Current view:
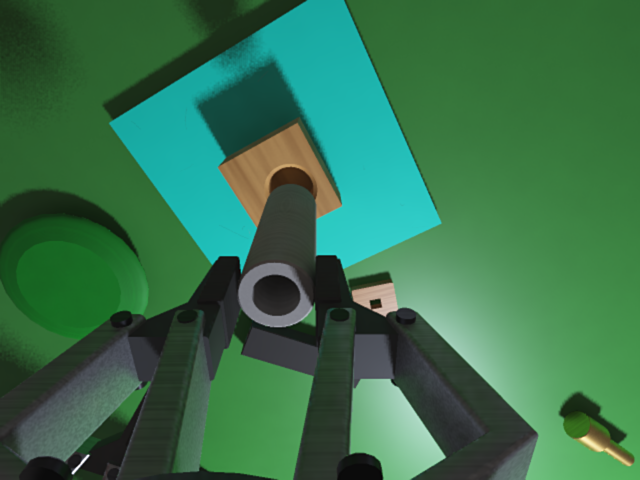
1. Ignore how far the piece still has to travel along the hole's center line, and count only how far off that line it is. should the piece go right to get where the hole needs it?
no

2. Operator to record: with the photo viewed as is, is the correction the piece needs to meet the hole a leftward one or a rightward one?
Leftward

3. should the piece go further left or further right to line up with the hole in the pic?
further left

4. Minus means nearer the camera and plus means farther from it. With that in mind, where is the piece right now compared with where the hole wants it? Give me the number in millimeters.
-1 mm

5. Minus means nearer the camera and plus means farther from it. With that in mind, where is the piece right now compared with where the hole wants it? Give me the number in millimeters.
-1 mm

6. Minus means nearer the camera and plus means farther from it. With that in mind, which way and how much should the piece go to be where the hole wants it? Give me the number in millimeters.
+1 mm
